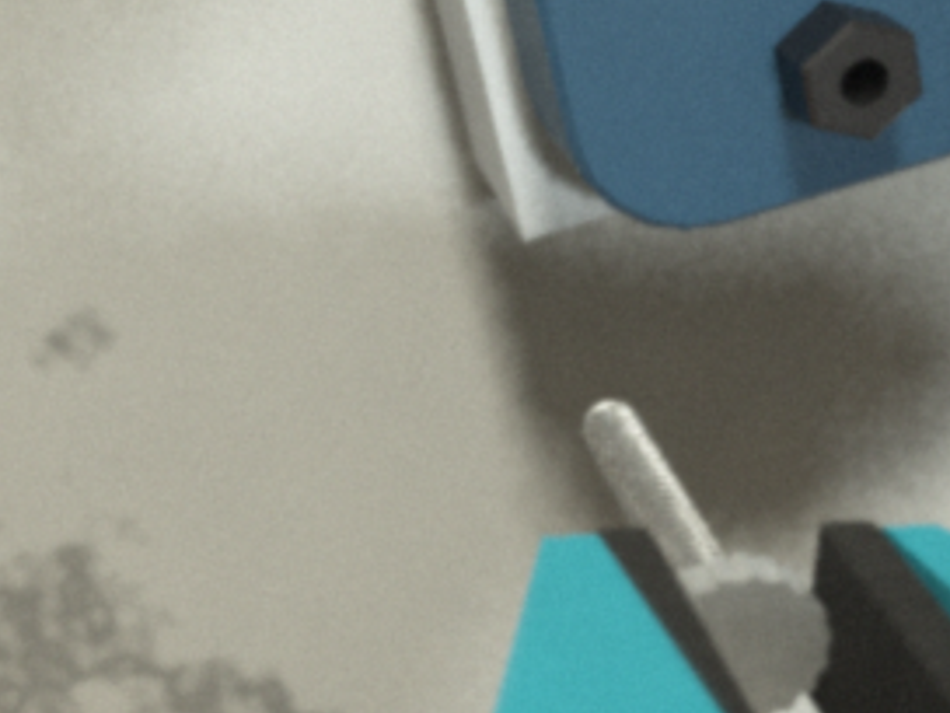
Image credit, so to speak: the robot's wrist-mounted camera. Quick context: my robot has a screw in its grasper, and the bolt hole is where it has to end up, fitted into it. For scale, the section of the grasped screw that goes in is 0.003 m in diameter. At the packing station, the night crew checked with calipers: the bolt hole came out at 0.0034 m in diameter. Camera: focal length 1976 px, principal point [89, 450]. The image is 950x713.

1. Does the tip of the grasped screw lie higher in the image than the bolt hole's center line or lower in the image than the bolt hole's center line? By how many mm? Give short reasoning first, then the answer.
Tip at [609, 426], bolt hole at [864, 82]
Gap along the axis ≈ 42.9 mm
Pushed straight in, it lands at [464, 175]
Its miss has a component of 93.0 px down in the image
Scale that way ≈ 13.81 px/mm
Offset = 93.0 / 13.81 = 6.7 mm
Answer: 6.7 mm lower
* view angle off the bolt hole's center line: 26 deg
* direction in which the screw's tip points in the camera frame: [0.00, -0.42, 0.91]
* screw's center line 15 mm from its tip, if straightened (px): [689, 565]
